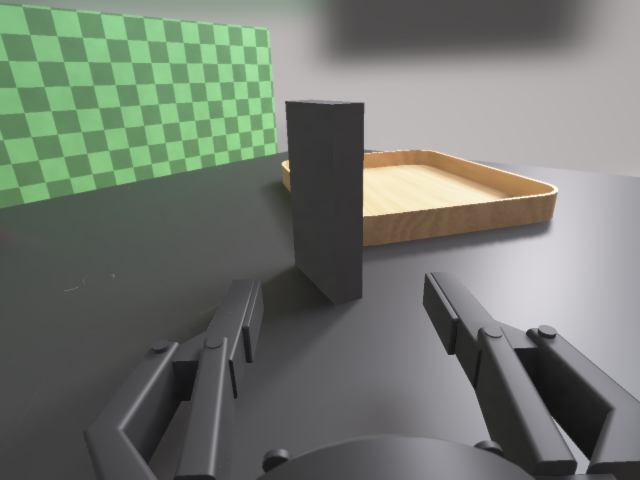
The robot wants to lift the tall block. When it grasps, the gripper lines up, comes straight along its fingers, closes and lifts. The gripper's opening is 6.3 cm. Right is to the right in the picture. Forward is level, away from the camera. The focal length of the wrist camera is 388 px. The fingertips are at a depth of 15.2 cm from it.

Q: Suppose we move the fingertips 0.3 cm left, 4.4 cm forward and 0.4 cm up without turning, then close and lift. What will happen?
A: The fingers miss it, and close on air.

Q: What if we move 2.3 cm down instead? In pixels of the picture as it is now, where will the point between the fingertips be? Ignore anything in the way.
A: (343, 340)

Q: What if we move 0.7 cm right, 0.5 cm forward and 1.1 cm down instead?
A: (360, 308)

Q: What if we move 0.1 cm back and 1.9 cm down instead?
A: (343, 333)

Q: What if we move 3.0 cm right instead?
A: (419, 289)

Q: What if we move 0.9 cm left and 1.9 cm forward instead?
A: (320, 270)

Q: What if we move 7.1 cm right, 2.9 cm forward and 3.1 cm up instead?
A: (504, 189)

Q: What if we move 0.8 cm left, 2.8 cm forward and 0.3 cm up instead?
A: (321, 254)

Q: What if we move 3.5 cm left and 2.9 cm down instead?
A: (260, 353)
